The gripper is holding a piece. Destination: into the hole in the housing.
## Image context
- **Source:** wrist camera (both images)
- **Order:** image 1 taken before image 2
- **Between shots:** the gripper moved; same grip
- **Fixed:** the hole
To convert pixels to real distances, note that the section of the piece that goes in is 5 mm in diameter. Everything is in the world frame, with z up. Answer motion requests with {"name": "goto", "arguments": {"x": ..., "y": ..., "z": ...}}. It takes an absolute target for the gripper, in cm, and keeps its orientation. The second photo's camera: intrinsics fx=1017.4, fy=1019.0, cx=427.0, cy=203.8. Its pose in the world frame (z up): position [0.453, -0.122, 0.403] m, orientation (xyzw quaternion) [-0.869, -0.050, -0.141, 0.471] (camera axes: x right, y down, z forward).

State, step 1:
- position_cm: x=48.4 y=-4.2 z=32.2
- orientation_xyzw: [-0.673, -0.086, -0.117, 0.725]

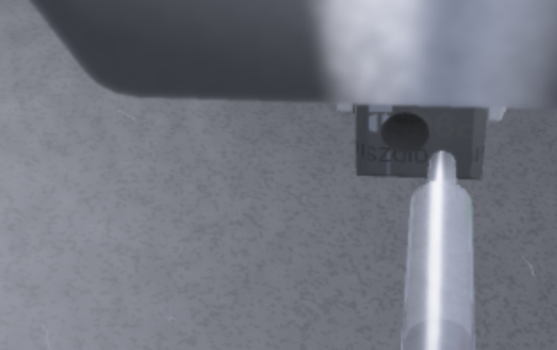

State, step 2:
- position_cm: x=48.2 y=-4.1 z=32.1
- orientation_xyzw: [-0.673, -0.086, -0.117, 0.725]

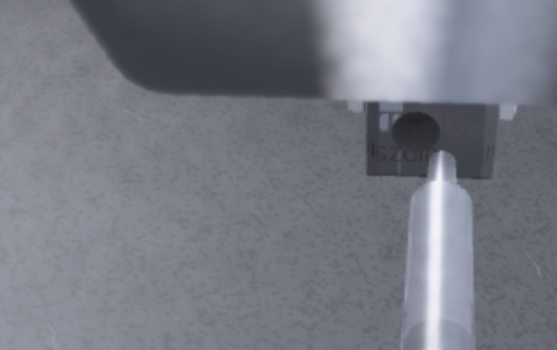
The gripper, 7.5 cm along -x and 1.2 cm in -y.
{"name": "goto", "arguments": {"x": 40.7, "y": -5.3, "z": 32.1}}
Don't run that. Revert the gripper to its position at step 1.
{"name": "goto", "arguments": {"x": 48.4, "y": -4.2, "z": 32.2}}
